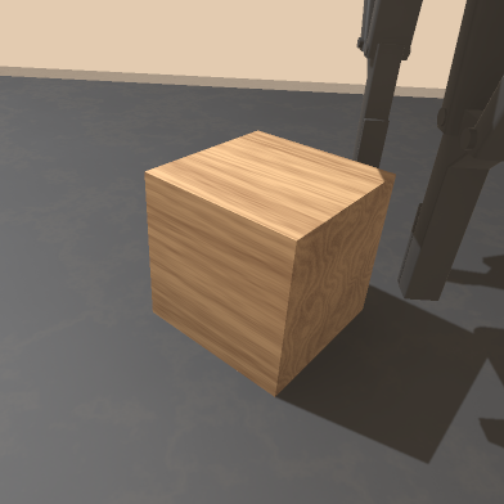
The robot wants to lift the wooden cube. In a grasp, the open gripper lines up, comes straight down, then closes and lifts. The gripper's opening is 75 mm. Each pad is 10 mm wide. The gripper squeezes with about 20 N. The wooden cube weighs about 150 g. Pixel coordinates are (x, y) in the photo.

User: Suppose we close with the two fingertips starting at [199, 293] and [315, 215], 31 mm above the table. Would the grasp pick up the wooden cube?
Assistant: Yes
